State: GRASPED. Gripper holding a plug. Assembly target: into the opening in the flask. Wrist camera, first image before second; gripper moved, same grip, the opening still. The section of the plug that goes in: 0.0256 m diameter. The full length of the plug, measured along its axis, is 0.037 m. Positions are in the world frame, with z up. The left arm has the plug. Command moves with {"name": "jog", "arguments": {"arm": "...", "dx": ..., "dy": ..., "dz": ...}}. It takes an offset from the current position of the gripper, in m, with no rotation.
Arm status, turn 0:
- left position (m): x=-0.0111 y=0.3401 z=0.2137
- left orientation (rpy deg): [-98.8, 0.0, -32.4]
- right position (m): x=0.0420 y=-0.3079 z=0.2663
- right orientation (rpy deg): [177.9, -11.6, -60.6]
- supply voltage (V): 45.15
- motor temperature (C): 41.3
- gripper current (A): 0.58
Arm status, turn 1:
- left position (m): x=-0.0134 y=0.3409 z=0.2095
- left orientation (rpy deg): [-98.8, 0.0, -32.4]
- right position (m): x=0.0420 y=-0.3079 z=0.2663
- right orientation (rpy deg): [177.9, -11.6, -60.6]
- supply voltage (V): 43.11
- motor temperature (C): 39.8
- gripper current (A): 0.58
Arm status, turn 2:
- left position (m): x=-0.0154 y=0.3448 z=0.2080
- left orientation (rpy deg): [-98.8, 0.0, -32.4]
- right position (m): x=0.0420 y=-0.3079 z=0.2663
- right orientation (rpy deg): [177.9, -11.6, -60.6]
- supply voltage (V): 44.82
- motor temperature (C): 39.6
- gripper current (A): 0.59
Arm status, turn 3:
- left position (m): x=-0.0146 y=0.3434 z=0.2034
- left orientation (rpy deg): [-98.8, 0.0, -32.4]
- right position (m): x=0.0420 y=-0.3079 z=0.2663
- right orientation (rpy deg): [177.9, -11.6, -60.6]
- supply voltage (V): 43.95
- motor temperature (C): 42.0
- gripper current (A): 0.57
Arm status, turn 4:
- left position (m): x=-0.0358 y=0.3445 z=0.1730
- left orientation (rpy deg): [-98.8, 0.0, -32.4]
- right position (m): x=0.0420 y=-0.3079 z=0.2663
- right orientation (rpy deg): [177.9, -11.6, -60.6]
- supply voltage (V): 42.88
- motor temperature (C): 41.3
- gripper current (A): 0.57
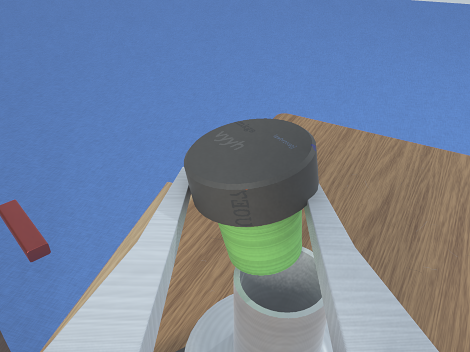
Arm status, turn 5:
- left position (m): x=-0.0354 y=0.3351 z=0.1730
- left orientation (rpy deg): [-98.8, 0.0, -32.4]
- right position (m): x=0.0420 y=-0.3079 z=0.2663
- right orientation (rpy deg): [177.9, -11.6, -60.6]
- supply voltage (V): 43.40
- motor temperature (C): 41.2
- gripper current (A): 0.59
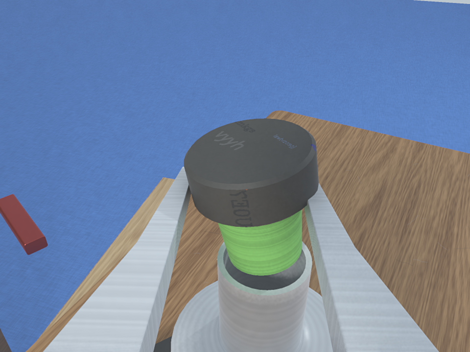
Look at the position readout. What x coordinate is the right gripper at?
0.0420
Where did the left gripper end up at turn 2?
x=-0.0154 y=0.3448 z=0.2080
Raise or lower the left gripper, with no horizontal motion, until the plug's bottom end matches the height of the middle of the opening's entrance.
{"name": "jog", "arguments": {"arm": "left", "dx": 0.0000, "dy": 0.0000, "dz": -0.0032}}
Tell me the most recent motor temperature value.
41.2 C
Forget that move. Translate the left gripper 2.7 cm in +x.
{"name": "jog", "arguments": {"arm": "left", "dx": 0.0270, "dy": 0.0000, "dz": 0.0000}}
